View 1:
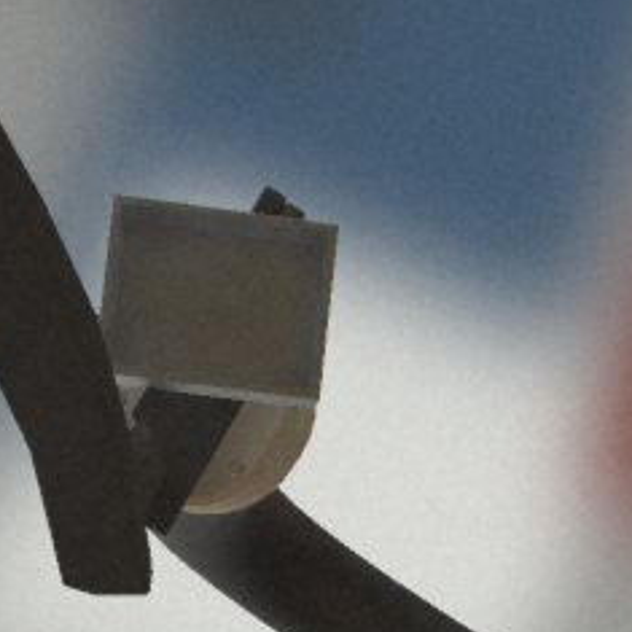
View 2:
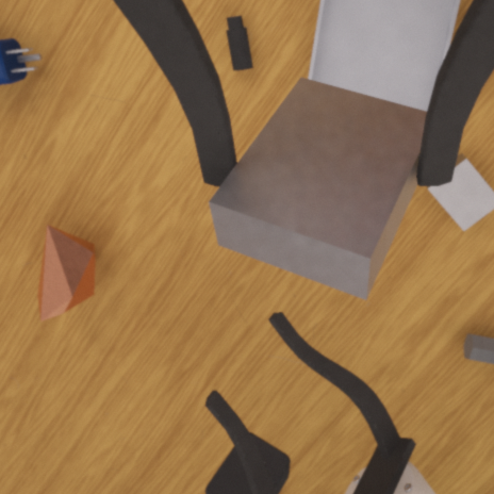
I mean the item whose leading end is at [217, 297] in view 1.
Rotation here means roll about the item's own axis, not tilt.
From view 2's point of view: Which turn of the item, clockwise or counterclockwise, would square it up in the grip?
Counterclockwise

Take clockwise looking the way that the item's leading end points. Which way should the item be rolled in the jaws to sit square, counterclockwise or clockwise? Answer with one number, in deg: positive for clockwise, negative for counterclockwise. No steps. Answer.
-24
